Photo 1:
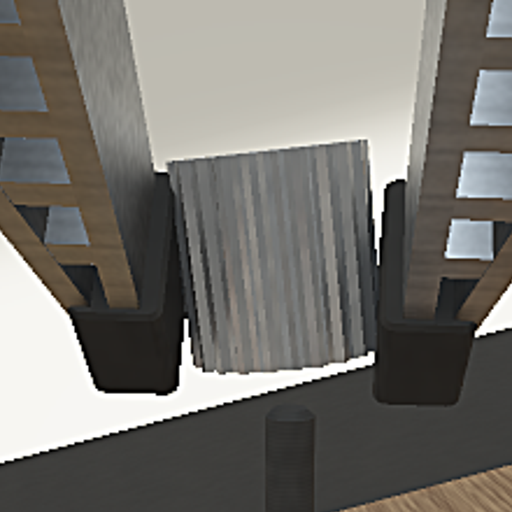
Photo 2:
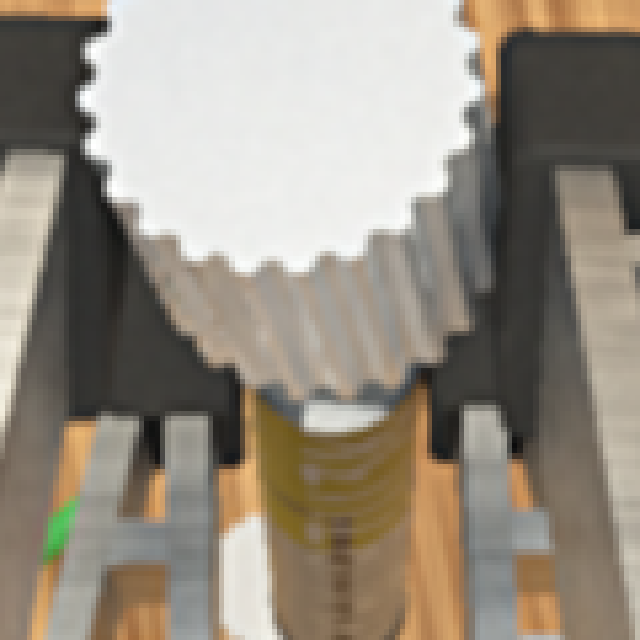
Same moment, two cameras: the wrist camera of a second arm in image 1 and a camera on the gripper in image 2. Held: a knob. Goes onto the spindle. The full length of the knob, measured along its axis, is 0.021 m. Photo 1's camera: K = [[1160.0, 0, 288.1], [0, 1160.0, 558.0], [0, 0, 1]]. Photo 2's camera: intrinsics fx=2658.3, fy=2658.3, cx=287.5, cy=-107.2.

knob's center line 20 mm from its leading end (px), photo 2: [281, 87]
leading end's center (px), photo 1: [288, 354]
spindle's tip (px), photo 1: [290, 407]
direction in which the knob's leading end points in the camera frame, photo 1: [0.11, 0.94, 0.34]
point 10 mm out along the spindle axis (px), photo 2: [328, 92]
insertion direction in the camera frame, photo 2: [0.02, 0.46, 0.89]
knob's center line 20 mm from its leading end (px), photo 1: [267, 157]
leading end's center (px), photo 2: [327, 227]
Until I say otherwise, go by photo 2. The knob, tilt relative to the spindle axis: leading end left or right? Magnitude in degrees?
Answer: right, 6°
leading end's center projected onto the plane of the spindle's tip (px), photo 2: [328, 271]
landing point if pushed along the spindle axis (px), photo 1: [287, 423]
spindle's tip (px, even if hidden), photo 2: [330, 157]
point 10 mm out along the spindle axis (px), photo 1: [290, 320]
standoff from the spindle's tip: 7.5 mm
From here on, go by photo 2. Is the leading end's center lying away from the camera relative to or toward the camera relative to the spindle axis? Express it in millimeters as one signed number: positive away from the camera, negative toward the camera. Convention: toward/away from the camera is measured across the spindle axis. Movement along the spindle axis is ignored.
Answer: -7.3
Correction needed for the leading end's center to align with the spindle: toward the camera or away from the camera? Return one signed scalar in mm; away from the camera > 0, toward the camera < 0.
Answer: +7.3
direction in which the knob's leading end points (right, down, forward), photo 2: [0.13, 0.47, 0.87]
